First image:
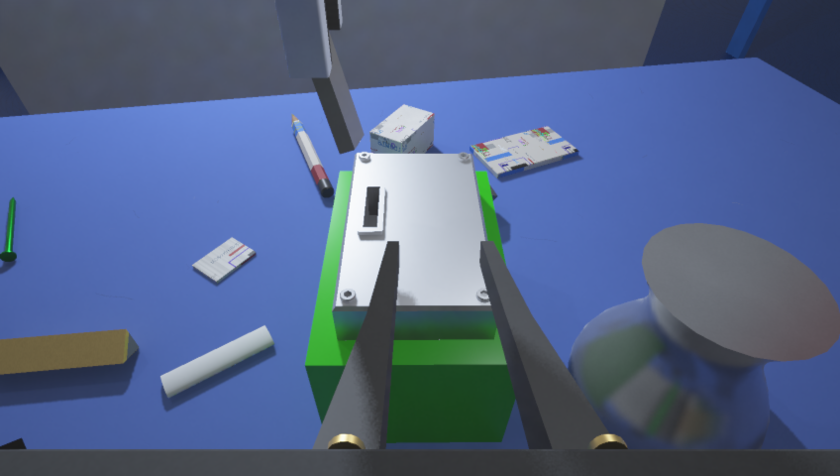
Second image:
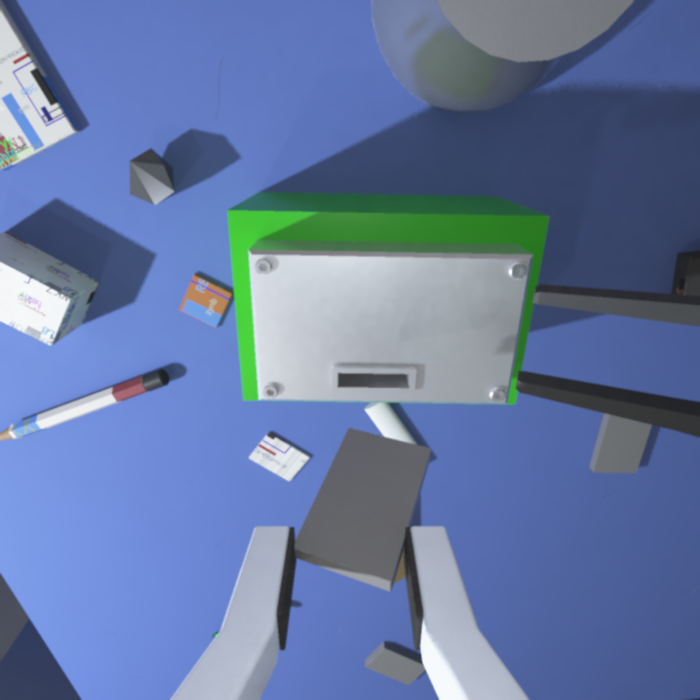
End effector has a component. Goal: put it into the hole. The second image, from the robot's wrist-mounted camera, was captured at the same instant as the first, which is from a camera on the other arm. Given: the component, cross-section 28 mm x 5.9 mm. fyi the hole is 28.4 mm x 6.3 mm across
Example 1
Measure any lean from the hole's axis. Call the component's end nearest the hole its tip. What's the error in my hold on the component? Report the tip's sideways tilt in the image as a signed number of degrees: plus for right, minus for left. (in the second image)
22°
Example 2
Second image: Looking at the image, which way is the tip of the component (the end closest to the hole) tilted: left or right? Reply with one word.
right
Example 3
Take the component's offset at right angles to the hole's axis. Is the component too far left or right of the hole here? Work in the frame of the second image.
right
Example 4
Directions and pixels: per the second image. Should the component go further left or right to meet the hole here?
left
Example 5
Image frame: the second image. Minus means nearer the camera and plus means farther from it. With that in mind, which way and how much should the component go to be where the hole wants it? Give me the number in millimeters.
-6 mm
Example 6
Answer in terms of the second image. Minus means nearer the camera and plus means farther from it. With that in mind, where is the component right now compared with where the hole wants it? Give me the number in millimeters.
+6 mm
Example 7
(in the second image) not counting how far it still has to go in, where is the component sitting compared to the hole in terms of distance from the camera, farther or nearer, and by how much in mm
farther, 6 mm
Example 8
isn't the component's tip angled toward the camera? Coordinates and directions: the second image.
yes
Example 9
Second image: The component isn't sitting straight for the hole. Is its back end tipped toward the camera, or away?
Away
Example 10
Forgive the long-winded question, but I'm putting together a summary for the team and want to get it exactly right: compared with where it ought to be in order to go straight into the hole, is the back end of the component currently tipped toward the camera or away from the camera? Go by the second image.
Away
